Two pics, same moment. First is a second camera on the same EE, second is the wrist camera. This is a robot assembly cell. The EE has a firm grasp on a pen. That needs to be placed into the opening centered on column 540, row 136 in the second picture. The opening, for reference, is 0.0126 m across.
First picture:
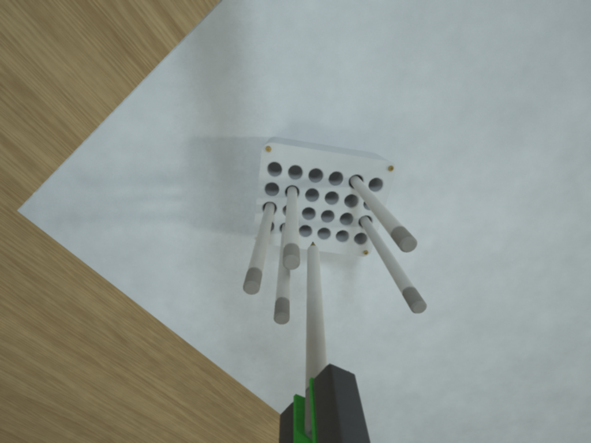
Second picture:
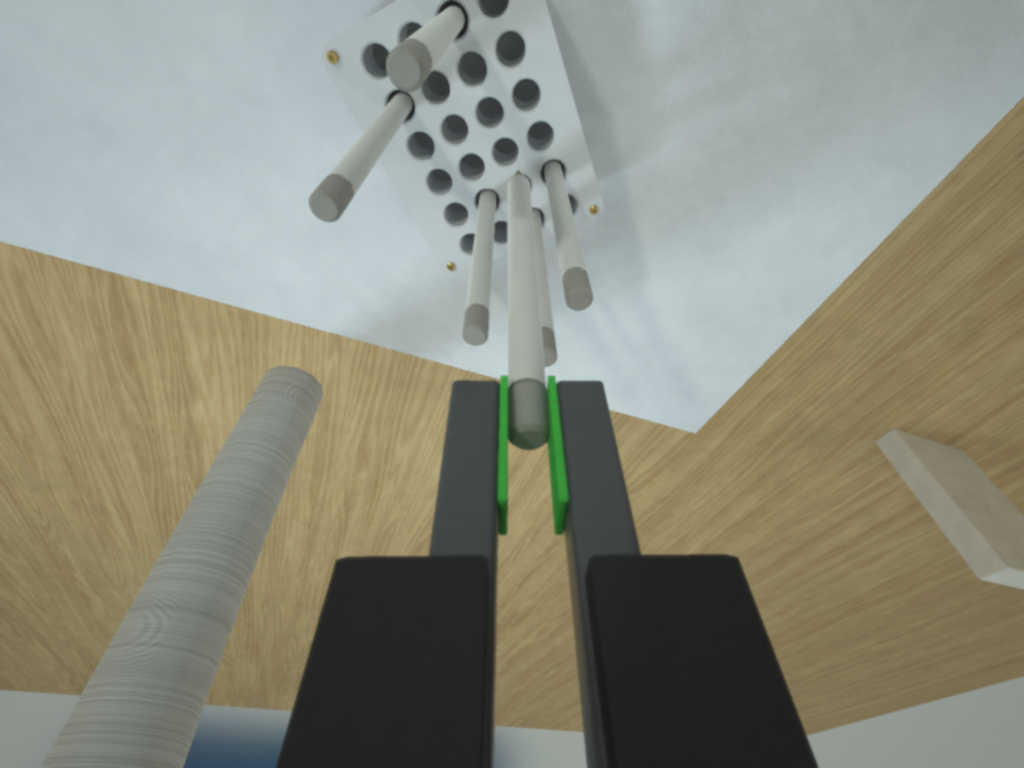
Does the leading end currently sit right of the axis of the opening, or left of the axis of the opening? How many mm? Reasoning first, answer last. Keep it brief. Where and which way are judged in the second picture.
Leading end at (518, 171), opening at (540, 136)
Gap along the axis ≈ 41.6 mm
Pushed straight in, it lands at (517, 141)
Its miss has a component of 23.7 px left
Scale that way ≈ 2.12 px/mm
Offset = 23.7 / 2.12 = 11.2 mm
Final answer: Left, 11.2 mm
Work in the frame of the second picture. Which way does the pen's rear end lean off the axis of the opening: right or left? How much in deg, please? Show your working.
Leading end at (518, 171)
50 mm back along its center line: (520, 231)
If it were straight, that would be at (520, 222)
The difference has a component of 0.4 px right
At about 3.03 px/mm, that's 0.4 / 3.03 = 0.1 mm
Its rear end leans asin(0.1 / 50) = 0° that way
Final answer: 0 degrees
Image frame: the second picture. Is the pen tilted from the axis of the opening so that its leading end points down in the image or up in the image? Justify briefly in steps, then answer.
Leading end at (518, 171)
50 mm back along its center line: (520, 231)
If it were straight, that would be at (520, 222)
The difference has a component of 9.3 px down in the image
At about 2.93 px/mm, that's 9.3 / 2.93 = 3.2 mm
Its rear end leans asin(3.2 / 50) = 4° that way, so its leading end points up in the image
Final answer: Up
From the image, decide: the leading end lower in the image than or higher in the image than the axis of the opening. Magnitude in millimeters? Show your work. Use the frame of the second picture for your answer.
Leading end at (518, 171), opening at (540, 136)
Gap along the axis ≈ 41.6 mm
Pushed straight in, it lands at (517, 141)
Its miss has a component of 4.9 px down in the image
Scale that way ≈ 2.32 px/mm
Offset = 4.9 / 2.32 = 2.1 mm
Final answer: Lower, 2.1 mm
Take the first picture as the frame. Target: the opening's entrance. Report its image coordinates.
(305, 231)
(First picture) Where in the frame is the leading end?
(312, 242)
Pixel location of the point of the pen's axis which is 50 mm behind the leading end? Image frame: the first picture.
(313, 278)
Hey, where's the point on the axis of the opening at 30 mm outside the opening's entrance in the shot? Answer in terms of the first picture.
(306, 246)
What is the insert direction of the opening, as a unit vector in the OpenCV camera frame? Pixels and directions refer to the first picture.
[-0.02, -0.40, 0.92]
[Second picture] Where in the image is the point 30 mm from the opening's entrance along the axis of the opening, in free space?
(544, 156)
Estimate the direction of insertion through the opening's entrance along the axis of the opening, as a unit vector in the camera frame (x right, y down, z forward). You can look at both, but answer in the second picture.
[-0.01, -0.68, 0.73]
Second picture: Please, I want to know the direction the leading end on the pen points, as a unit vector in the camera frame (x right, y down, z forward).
[-0.02, -0.72, 0.69]
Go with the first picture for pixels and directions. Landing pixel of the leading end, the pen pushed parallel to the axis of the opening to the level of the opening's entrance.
(309, 221)
